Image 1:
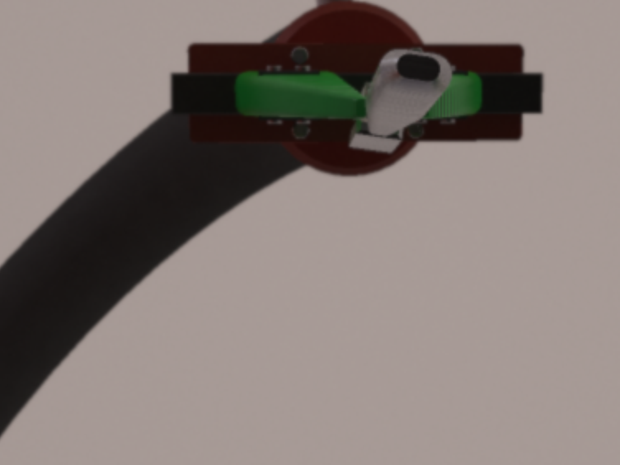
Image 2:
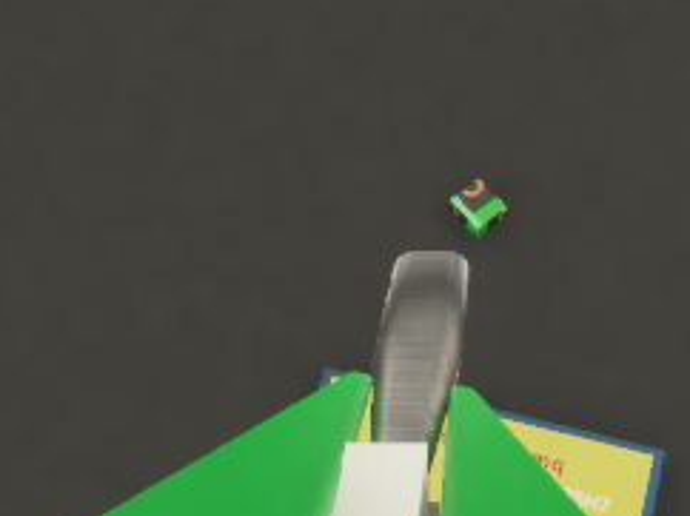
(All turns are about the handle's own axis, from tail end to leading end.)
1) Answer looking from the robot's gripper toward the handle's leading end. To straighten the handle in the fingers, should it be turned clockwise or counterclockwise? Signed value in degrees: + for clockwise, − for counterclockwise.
8
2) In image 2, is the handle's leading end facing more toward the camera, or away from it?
away
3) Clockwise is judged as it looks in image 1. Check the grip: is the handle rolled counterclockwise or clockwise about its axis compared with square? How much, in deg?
8° clockwise
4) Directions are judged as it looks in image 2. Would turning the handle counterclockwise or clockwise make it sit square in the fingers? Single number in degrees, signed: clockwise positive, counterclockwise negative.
8
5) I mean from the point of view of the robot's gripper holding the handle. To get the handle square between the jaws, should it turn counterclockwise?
no
